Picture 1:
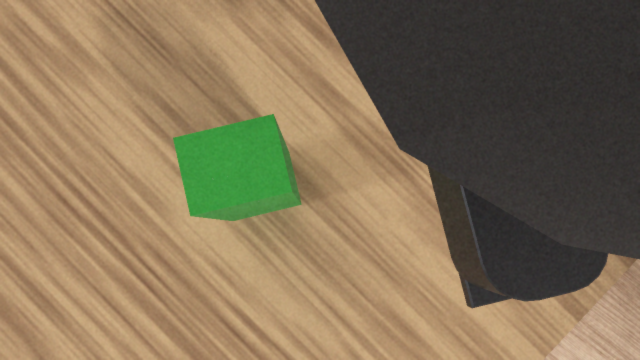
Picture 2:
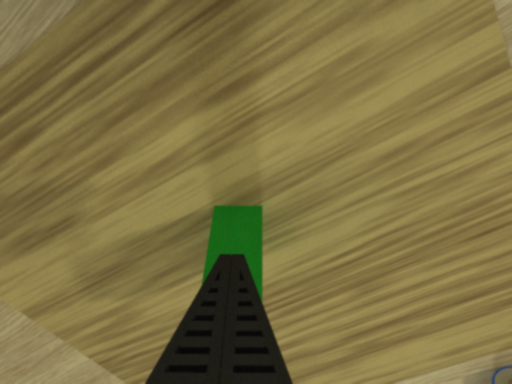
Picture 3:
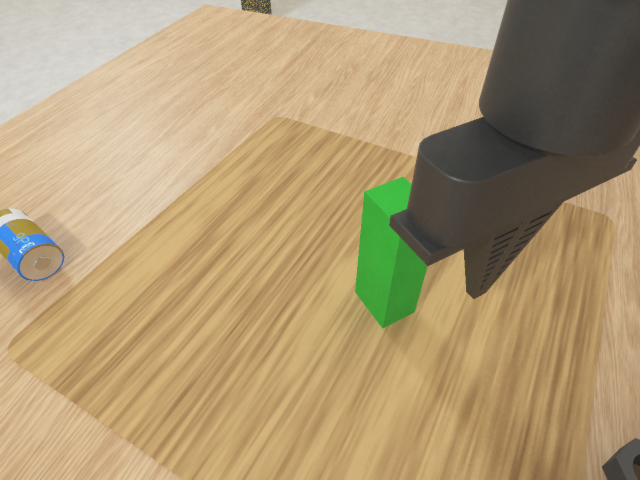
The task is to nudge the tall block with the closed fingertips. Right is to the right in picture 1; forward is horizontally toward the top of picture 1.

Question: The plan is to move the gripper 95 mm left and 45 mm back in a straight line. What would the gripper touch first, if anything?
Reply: The tall block
